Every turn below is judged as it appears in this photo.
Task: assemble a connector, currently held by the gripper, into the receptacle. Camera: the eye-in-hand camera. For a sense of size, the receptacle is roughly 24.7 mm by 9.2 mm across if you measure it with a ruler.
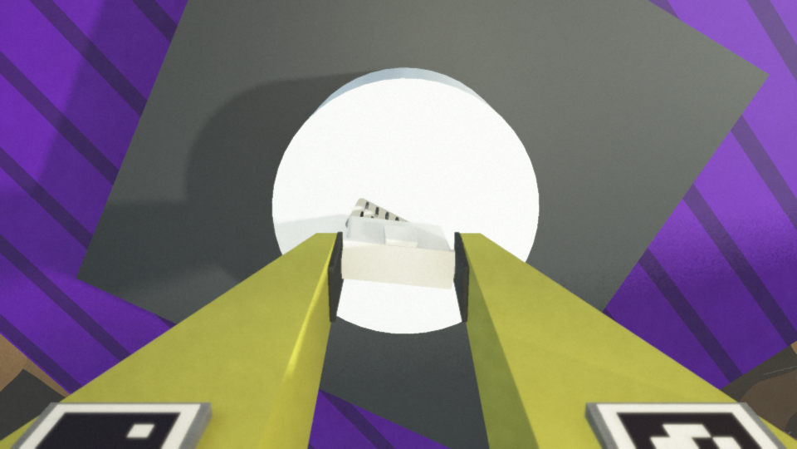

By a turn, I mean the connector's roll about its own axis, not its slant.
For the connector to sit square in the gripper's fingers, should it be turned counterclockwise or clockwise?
counterclockwise
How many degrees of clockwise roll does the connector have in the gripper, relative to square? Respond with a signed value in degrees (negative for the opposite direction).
8
